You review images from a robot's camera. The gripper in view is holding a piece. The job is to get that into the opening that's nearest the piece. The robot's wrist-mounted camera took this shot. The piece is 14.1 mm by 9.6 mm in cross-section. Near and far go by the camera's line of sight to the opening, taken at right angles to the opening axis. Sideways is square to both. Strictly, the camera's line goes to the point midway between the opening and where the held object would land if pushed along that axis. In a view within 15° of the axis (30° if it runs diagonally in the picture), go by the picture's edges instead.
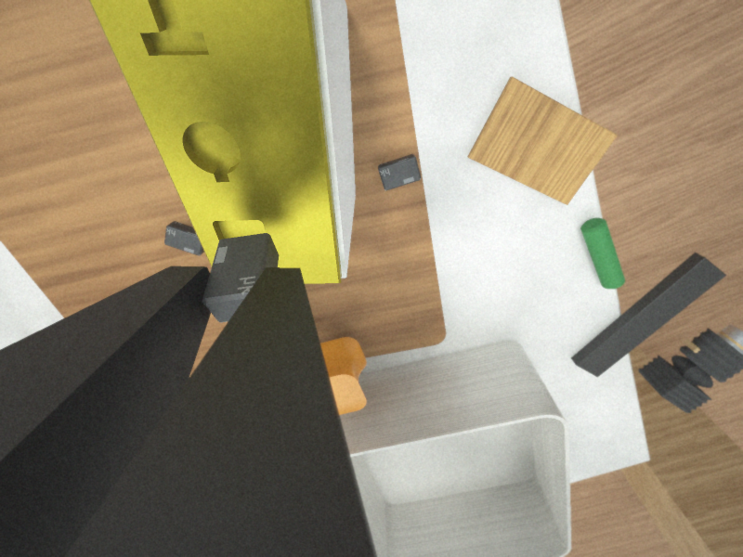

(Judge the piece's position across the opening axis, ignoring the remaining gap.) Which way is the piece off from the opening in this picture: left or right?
right
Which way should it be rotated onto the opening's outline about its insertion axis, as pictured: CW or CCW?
CW
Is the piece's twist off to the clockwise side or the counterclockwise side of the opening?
counterclockwise
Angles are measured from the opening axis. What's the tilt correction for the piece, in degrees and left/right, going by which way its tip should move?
6° right
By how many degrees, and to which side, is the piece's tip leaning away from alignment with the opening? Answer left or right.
6 degrees, left
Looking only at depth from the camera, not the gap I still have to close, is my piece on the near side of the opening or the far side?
It's on the near side.
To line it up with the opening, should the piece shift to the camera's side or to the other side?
the other side
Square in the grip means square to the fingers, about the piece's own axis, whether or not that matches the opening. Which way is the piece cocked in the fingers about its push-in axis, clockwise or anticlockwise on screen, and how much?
anticlockwise, 5°
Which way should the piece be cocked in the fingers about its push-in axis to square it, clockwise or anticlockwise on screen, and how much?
clockwise, 5°
